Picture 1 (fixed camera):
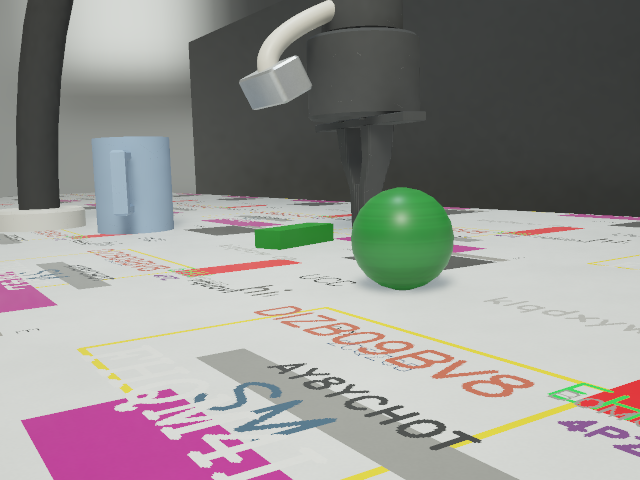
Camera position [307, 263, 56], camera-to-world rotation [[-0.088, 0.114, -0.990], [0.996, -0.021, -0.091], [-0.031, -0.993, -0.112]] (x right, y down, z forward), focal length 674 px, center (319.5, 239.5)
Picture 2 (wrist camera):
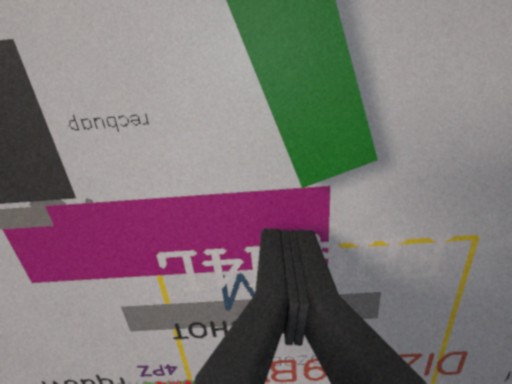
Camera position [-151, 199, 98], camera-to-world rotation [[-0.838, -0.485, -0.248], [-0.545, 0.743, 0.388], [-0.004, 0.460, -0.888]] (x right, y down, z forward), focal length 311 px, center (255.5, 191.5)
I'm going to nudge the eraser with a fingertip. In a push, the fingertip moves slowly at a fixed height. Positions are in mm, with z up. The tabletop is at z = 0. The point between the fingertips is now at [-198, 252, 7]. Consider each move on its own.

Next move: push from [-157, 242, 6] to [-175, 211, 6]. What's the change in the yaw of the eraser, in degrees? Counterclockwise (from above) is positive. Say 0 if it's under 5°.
31

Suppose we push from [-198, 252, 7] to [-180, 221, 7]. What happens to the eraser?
It slides along with almost no turn.

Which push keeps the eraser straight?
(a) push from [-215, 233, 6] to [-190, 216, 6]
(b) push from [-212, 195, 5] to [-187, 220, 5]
(a)
